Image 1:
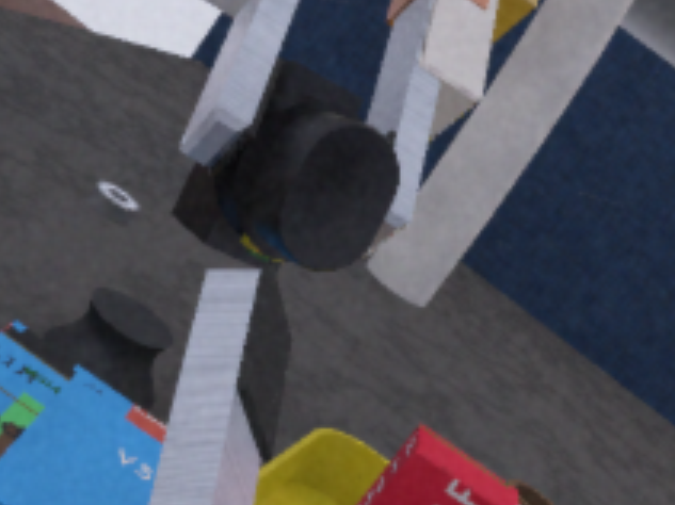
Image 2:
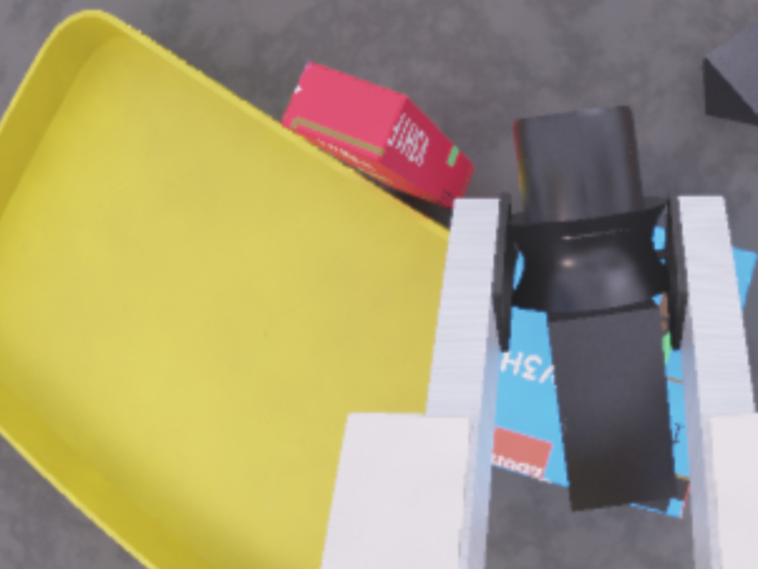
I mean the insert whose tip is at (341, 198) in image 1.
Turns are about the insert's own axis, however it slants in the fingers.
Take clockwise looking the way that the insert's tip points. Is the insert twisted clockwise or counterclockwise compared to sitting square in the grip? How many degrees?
Clockwise, 4°

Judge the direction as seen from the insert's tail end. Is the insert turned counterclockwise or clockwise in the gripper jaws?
Clockwise

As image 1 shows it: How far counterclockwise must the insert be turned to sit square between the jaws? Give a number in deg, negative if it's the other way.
-4
